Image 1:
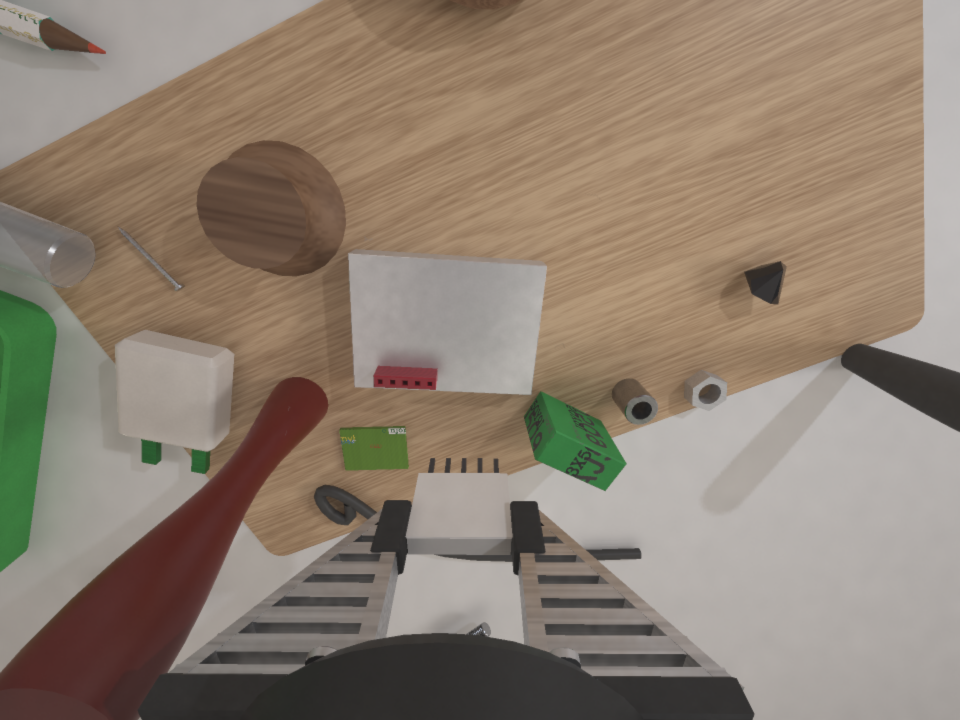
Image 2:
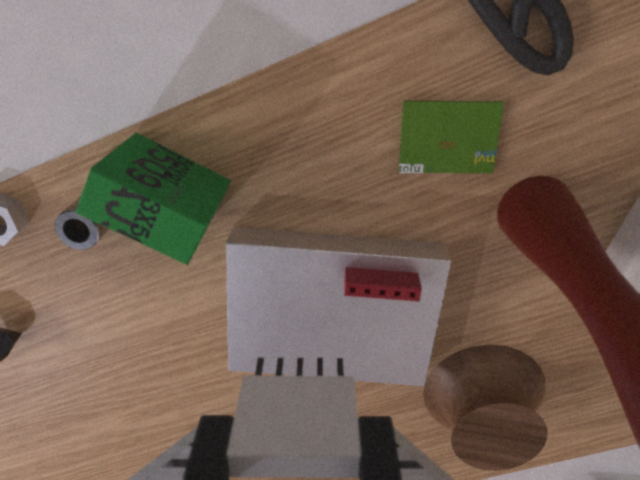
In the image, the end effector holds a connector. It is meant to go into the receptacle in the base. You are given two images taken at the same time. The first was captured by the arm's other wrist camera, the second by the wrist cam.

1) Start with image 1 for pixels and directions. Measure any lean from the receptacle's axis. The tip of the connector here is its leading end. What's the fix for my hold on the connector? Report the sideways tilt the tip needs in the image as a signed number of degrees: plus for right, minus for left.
-1.8°
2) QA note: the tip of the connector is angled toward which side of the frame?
Right
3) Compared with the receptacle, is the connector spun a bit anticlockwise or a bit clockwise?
anticlockwise
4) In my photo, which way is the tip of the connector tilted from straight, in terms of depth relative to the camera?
Toward the camera
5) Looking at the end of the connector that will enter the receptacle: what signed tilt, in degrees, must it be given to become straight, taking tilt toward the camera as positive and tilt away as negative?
-3.1°
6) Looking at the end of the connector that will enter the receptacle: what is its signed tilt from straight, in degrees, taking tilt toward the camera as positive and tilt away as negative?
3.1°
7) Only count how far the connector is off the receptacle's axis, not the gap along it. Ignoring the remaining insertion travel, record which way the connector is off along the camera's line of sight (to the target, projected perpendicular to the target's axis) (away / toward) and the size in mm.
Away, 3 mm
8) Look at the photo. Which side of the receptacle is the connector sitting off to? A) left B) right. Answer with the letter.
B
